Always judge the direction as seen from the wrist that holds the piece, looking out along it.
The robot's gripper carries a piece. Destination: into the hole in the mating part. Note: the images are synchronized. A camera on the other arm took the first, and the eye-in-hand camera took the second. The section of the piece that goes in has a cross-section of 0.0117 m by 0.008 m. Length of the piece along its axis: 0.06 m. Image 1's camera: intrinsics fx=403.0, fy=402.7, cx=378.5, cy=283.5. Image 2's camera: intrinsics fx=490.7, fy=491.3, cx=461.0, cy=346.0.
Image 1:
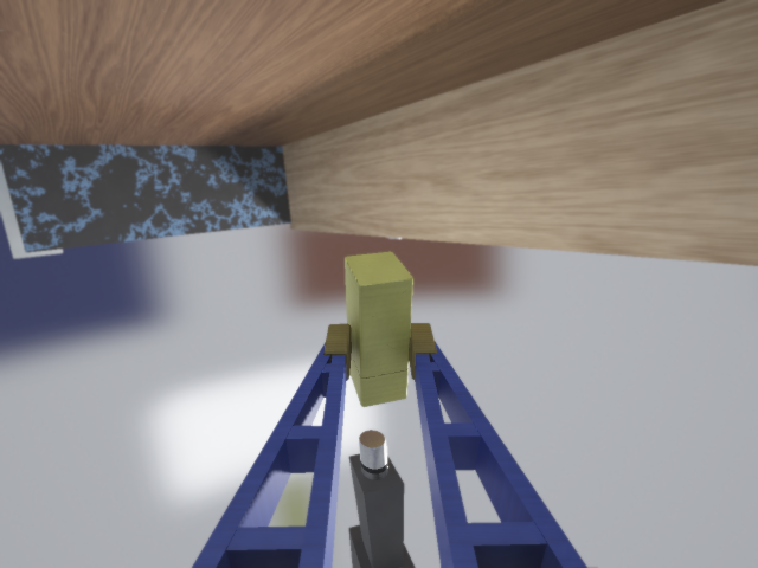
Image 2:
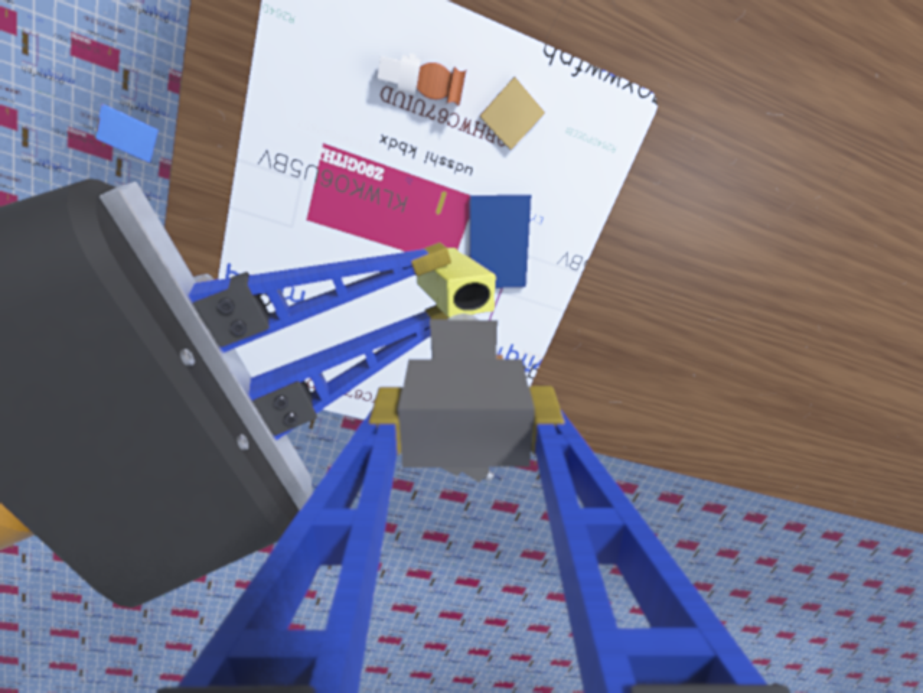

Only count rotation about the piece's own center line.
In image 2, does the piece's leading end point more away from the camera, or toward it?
away
